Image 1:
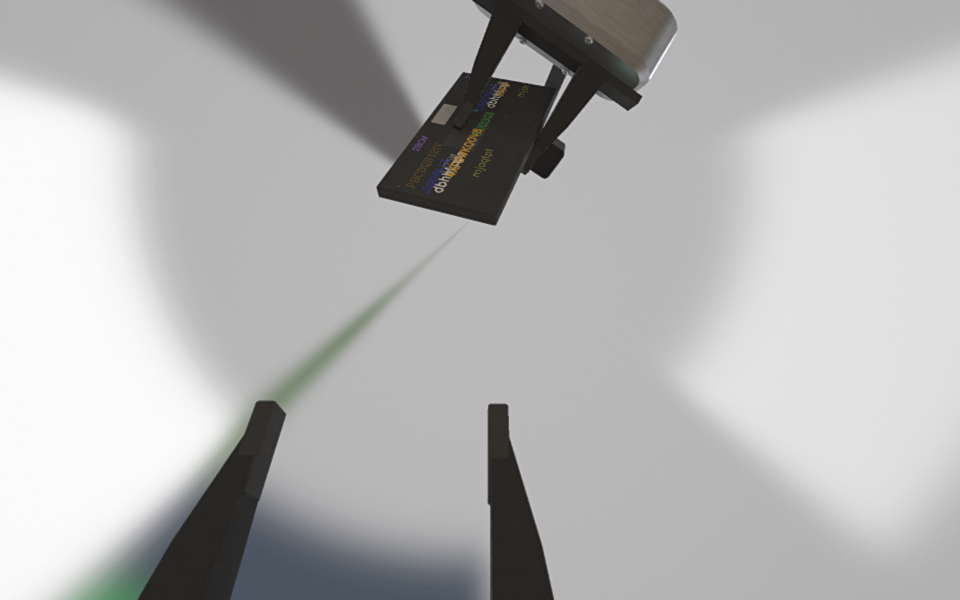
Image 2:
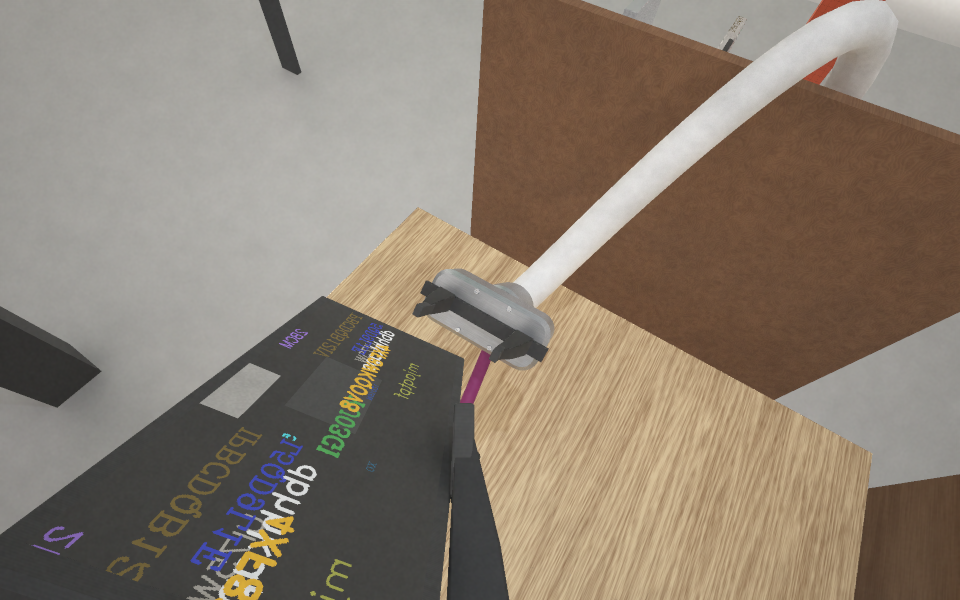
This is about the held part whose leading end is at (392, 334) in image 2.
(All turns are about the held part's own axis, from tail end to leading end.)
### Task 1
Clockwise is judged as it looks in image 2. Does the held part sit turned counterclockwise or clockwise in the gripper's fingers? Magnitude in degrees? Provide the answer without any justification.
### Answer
25° clockwise
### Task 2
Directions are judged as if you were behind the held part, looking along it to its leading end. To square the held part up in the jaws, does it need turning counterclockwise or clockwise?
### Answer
counterclockwise
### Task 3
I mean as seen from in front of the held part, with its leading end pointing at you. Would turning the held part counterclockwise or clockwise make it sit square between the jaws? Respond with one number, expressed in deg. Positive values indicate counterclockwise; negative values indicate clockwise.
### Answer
-25
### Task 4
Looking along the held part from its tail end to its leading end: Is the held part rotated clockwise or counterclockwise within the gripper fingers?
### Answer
clockwise
